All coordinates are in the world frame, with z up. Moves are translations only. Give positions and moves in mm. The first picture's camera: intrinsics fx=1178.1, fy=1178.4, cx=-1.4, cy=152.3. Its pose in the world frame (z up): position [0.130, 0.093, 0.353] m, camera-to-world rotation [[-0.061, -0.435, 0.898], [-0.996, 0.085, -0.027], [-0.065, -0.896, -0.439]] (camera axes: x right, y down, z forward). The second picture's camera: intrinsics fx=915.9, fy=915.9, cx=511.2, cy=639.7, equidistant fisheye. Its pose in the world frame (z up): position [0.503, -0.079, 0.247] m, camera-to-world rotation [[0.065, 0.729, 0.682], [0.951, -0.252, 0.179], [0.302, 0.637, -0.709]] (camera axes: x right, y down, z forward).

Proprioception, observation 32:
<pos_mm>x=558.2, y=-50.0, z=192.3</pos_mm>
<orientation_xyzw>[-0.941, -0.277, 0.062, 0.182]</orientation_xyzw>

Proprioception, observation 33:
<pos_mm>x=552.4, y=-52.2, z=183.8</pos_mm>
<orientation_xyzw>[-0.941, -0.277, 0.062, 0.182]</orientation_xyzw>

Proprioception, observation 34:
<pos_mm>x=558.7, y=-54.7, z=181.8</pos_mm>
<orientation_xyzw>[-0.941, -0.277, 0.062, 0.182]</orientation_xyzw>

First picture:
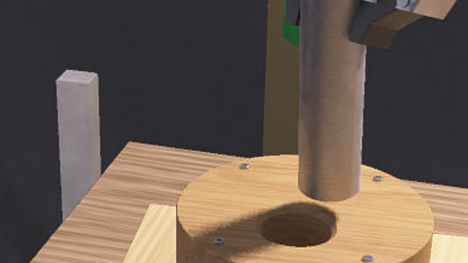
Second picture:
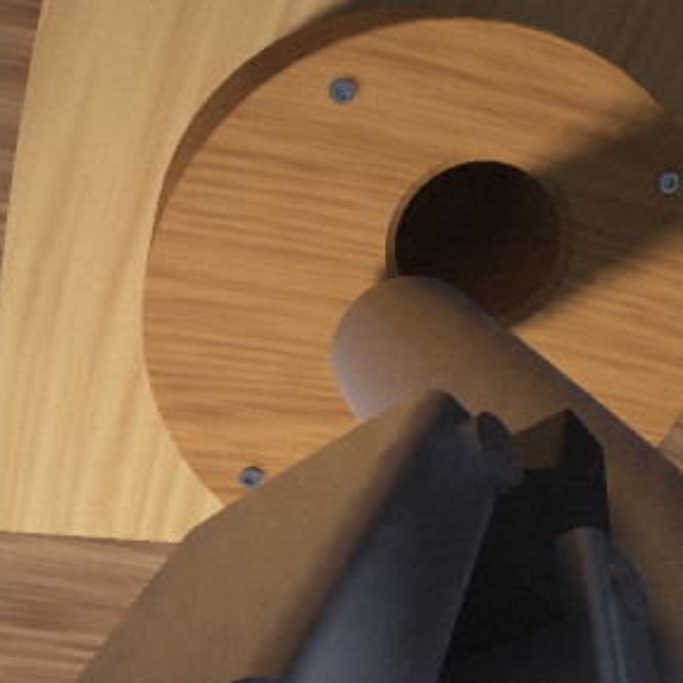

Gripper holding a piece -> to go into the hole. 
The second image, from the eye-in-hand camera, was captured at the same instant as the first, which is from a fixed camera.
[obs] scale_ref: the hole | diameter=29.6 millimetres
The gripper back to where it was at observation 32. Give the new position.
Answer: x=558.2, y=-50.0, z=192.3
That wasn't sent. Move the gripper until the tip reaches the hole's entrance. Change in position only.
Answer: x=-11.6, y=16.9, z=-11.8
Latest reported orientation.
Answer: [-0.941, -0.277, 0.062, 0.182]
